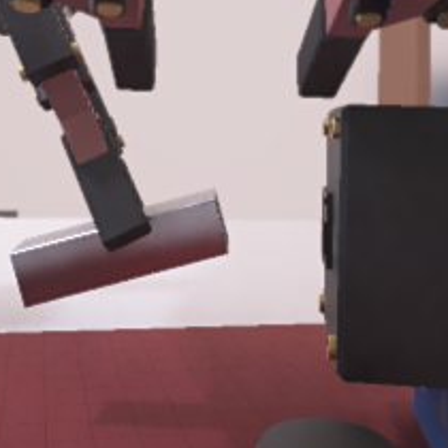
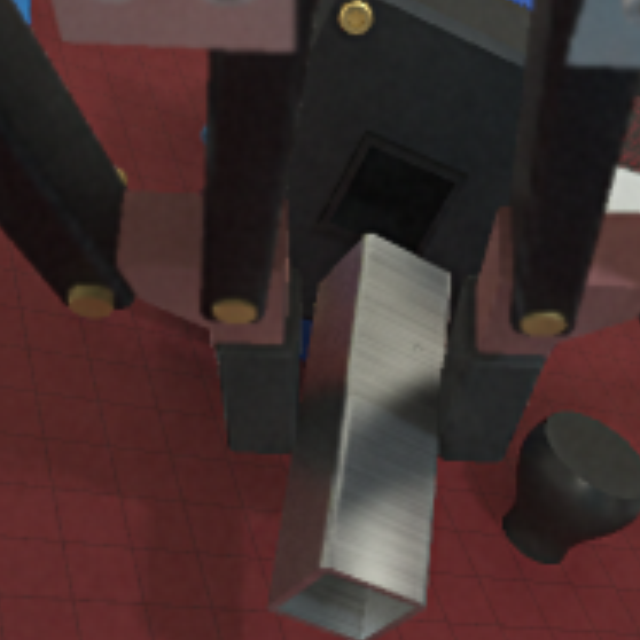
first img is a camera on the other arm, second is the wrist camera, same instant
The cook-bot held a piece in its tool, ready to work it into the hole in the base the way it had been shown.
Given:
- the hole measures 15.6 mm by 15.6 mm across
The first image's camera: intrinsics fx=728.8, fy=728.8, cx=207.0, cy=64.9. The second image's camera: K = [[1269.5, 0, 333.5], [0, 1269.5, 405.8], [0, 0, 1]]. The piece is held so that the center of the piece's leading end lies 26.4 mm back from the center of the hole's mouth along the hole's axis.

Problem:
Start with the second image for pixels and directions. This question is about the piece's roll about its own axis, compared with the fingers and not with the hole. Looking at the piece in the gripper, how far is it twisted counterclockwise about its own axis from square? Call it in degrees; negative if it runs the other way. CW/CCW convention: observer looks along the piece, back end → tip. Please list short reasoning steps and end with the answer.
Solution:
Across its tip, its midline runs from x=341, y=260 to x=425, y=302
Square in the fingers, that would run from x=334, y=276 to x=434, y=286
So it's rolled about 29° clockwise
Answer: -29
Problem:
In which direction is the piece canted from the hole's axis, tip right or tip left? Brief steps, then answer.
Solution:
Tip at x=384, y=281
50 mm back along its center line: x=348, y=576
If it were straight, that would be at x=392, y=505
The difference has a component of 49.2 px left
At about 8.22 px/mm, that's 49.2 / 8.22 = 6.0 mm
Its back end leans asin(6.0 / 50) = 7° that way, so its tip points right
Answer: right
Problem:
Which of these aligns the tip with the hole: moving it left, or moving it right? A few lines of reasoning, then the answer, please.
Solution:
Tip at x=384, y=281, hole at x=392, y=202
Gap along the axis ≈ 26.4 mm
Pushed straight in, it lands at x=380, y=197
Its miss has a component of 10.8 px left
Scale that way ≈ 6.04 px/mm
Offset = 10.8 / 6.04 = 1.8 mm
Answer: right
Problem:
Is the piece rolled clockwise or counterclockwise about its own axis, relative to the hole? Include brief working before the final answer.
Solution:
Across its tip, its midline runs from x=341, y=260 to x=425, y=302
Matched to the hole, that would run from x=338, y=263 to x=428, y=299
So it's rolled about 7° clockwise
Answer: clockwise
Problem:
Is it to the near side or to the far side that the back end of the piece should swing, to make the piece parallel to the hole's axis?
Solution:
near side
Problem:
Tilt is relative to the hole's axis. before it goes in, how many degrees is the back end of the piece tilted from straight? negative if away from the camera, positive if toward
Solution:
-16°
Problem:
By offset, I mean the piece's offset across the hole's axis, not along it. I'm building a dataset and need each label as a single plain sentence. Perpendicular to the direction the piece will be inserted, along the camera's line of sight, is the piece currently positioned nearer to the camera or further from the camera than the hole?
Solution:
It is positioned nearer to the camera.
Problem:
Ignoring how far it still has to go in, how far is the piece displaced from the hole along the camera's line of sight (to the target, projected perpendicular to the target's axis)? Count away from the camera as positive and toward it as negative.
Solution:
-1.1 mm
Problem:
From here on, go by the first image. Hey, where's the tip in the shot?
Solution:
x=221, y=219
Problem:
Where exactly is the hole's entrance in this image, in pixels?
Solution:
x=323, y=226
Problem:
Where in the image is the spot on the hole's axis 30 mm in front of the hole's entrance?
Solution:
x=207, y=220
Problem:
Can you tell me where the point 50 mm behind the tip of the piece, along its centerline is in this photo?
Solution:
x=41, y=268
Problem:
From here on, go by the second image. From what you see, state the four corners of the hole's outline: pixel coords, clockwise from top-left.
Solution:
x=370, y=145, x=455, y=183, x=412, y=257, x=329, y=222
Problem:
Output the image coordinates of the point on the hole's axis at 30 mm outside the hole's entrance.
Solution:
x=397, y=300
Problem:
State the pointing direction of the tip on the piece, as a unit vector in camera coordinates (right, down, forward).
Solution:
[0.11, -0.80, 0.59]
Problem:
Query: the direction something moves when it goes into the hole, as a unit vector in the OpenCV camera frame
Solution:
[0.01, -0.61, 0.80]
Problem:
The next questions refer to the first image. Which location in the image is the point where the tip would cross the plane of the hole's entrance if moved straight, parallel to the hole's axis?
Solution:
x=323, y=224
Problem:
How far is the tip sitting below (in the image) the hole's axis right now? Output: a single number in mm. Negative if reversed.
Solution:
-0.4
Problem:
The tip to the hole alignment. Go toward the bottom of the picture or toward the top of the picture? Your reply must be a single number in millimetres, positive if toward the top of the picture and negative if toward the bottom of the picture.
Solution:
-0.4
